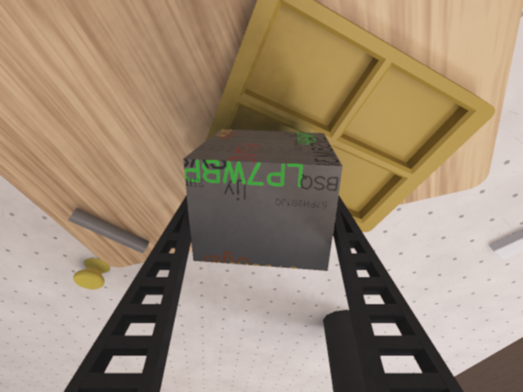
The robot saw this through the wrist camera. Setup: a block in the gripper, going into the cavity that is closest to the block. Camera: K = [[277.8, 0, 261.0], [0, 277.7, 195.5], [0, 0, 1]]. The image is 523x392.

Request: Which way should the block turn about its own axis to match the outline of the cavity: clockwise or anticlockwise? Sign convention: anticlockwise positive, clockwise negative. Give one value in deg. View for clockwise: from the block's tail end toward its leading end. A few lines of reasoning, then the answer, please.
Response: Across its leading end, its midline runs from (222, 167) to (319, 172)
Matched to the cavity, that would run from (225, 148) to (313, 191)
So it's rolled about 24° anticlockwise
Final answer: -24
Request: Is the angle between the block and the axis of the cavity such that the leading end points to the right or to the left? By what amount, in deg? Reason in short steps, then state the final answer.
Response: Leading end at (270, 170)
50 mm back along its center line: (261, 210)
If it were straight, that would be at (270, 239)
The difference has a component of 8.8 px to the left
At about 2.48 px/mm, that's 8.8 / 2.48 = 3.5 mm
Its tail end leans asin(3.5 / 50) = 4° that way, so its leading end points to the right
Final answer: Right, 4°
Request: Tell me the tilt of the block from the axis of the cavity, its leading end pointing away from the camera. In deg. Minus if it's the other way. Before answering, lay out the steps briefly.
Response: If it were straight, the block would be seen about 35° from end-on
It's seen about 19° from end-on
Its tail end leans 35 - 19 = 16° nearer to the camera, so its leading end points further from the camera
Final answer: +16
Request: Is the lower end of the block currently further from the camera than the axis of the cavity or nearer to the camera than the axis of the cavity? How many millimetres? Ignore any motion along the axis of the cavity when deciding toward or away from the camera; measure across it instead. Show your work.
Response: Leading end at (270, 170), cavity at (266, 155)
Gap along the axis ≈ 22.7 mm
Pushed straight in, it lands at (270, 148)
Its miss has a component of 6.5 px nearer to the camera
Scale that way ≈ 1.39 px/mm
Offset = 6.5 / 1.39 = 4.7 mm
Final answer: Nearer, 4.7 mm
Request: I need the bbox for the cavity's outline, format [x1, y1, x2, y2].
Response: [214, 106, 323, 194]
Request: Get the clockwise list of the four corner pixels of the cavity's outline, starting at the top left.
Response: (238, 106), (323, 143), (289, 194), (214, 166)
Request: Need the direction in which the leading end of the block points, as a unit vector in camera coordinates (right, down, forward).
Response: [0.10, -0.40, 0.91]
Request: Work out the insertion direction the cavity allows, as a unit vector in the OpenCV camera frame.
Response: [0.02, -0.65, 0.76]
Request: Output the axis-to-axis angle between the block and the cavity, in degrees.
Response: 17°
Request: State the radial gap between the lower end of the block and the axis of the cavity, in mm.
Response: 5.1 mm
